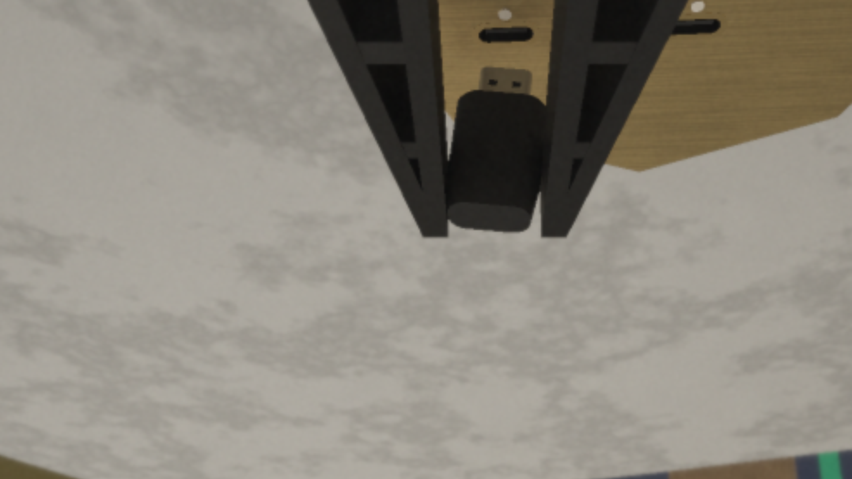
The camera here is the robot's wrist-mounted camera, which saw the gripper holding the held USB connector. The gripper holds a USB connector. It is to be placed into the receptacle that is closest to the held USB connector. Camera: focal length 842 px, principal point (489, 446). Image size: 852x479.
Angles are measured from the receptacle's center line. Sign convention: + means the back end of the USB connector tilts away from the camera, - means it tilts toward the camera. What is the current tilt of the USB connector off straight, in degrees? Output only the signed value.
-2

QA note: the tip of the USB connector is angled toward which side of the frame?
Right

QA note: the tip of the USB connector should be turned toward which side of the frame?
Left

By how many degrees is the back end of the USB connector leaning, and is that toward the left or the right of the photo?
6°, toward the left.
